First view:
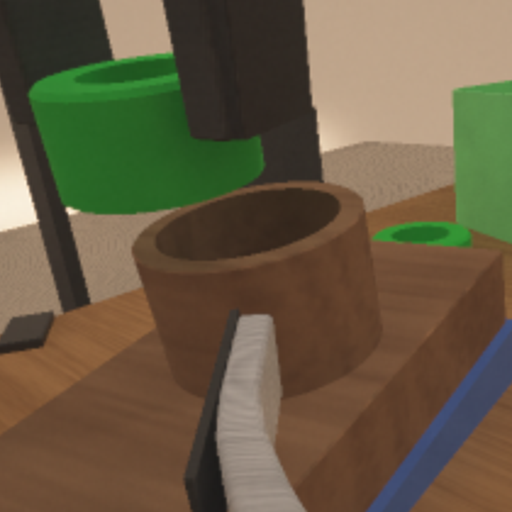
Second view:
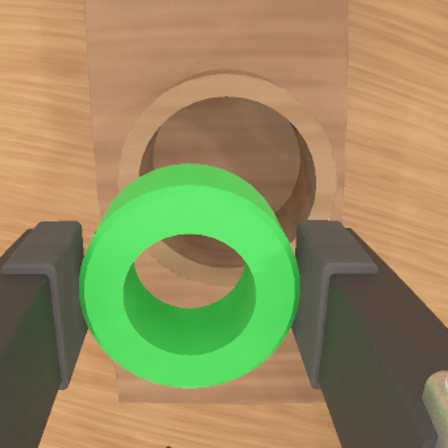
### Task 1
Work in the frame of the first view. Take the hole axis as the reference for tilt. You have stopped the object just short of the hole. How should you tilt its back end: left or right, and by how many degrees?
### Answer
Left, 3°
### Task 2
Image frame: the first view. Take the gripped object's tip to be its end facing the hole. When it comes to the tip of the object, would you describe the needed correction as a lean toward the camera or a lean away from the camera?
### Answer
Toward
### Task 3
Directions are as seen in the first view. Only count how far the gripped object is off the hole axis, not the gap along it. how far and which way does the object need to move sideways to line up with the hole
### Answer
14.0 mm right
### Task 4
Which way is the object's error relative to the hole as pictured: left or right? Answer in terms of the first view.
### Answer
Left
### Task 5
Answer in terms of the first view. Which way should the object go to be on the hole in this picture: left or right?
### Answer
right
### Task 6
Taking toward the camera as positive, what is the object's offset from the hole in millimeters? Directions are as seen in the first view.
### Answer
2.6 mm
